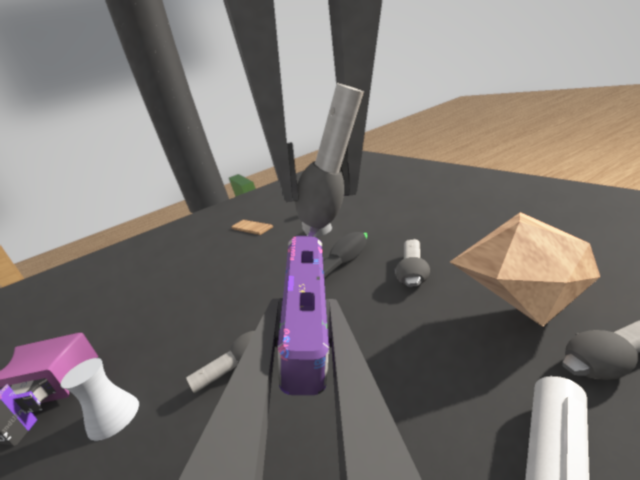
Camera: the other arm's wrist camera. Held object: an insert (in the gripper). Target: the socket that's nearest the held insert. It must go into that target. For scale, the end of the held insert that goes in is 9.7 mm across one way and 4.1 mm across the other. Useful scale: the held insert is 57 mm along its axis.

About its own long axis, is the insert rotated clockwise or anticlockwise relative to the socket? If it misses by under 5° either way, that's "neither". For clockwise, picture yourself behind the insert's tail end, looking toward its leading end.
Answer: Anticlockwise
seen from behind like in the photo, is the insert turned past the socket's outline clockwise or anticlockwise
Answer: anticlockwise
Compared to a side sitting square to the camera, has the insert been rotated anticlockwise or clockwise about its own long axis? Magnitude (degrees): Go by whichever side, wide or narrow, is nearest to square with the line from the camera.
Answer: Anticlockwise, 29°
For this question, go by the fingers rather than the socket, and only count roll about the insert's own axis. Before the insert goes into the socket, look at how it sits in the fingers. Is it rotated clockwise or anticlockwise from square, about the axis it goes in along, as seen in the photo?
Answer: It's rotated anticlockwise from square.
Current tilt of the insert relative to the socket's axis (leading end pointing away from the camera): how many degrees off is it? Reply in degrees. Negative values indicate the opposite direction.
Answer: -1
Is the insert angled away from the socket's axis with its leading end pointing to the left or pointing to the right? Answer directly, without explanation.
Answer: Left
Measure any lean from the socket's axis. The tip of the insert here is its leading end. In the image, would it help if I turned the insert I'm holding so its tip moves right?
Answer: Yes
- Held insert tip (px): (307, 232)
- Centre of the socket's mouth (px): (307, 256)
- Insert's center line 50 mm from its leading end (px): (343, 108)
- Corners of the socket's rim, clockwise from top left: (301, 250), (313, 250), (313, 263), (300, 263)
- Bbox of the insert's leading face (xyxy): [302, 228, 313, 236]
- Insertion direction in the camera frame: [-0.03, 0.90, 0.44]
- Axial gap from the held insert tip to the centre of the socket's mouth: 0.012 m
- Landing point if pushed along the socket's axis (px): (307, 256)
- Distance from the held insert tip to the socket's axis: 0.000 m
